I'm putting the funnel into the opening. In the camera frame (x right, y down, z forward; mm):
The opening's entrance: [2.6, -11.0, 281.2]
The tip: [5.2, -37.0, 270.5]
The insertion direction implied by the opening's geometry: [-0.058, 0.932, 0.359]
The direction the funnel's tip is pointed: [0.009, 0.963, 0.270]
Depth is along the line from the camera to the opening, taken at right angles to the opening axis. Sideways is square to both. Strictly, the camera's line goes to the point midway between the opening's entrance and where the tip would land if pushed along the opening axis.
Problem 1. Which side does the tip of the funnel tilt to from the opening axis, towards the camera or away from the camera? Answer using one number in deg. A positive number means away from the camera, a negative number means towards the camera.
-5.3
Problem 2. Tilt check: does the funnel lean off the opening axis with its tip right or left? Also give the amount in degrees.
Right, 4.0°
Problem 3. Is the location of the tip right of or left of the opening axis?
Right
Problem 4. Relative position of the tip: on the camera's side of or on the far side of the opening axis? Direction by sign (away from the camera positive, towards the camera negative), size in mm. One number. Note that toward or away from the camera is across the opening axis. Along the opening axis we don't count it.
-1
